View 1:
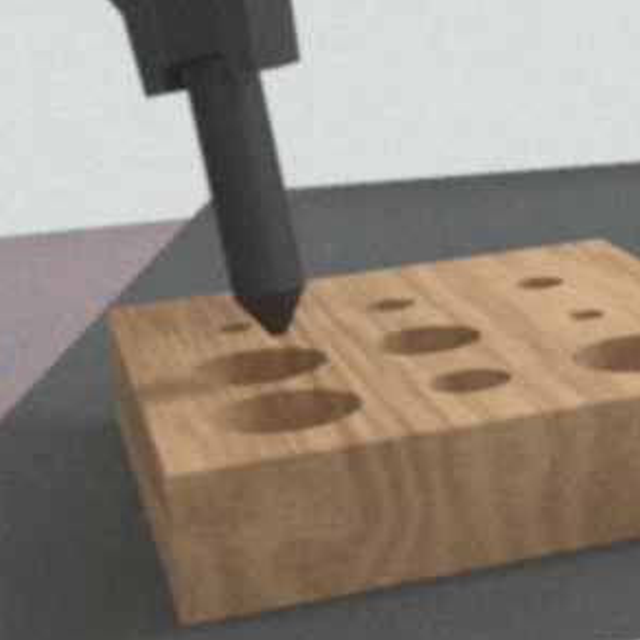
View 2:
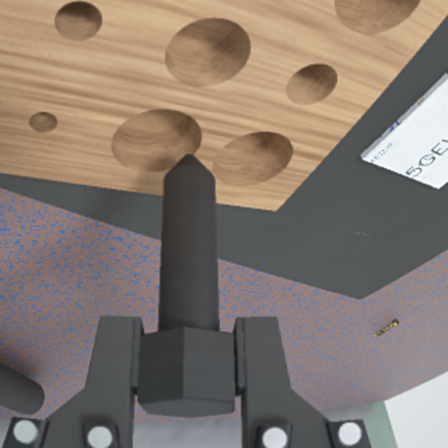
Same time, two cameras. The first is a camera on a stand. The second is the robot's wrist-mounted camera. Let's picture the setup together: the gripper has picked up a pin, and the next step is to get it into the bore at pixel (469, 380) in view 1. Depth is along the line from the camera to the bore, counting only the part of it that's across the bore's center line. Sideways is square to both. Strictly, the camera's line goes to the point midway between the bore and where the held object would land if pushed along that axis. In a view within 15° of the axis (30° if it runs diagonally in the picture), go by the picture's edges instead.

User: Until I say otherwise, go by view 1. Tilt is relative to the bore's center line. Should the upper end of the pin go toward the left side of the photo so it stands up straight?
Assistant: No

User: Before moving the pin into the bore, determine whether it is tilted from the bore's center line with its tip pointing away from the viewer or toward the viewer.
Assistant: toward

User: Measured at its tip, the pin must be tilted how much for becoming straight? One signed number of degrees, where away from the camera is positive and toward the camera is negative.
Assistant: +8°

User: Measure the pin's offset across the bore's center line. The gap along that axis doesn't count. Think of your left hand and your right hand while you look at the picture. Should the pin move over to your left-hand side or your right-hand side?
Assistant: It should move over to the right-hand side.

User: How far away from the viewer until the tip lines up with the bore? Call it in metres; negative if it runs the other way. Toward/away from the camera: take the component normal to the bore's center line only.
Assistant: -0.0198

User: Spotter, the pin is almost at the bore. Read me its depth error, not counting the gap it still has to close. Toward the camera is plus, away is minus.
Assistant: -19.8 mm
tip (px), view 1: x=279, y=335
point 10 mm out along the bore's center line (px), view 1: x=464, y=326
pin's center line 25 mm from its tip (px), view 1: x=250, y=203
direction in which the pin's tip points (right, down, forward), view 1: [0.20, 0.98, 0.06]
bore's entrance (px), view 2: x=312, y=85
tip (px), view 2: x=189, y=157
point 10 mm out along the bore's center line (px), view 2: x=324, y=110
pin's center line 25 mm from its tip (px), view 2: x=189, y=235
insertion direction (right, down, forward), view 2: [-0.16, -0.78, 0.60]
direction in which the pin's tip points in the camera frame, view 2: [0.02, -0.80, 0.60]
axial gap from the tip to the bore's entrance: 0.0070 m
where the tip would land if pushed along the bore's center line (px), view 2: x=185, y=138
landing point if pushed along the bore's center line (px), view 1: x=283, y=372
